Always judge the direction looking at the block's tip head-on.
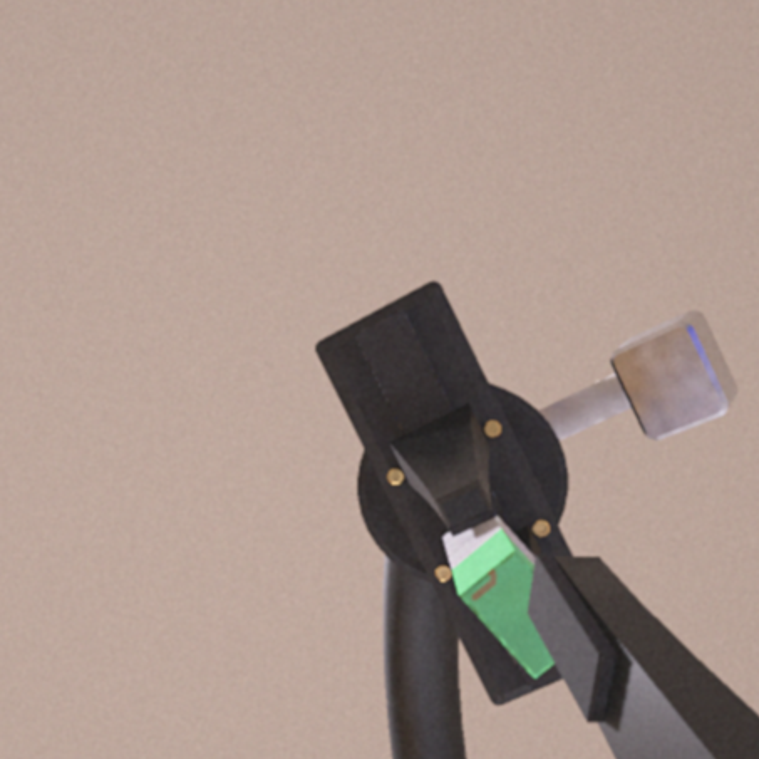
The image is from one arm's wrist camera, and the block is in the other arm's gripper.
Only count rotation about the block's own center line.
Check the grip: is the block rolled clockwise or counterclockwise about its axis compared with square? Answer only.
Counterclockwise

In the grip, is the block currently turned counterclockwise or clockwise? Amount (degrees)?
Counterclockwise, 15.3°
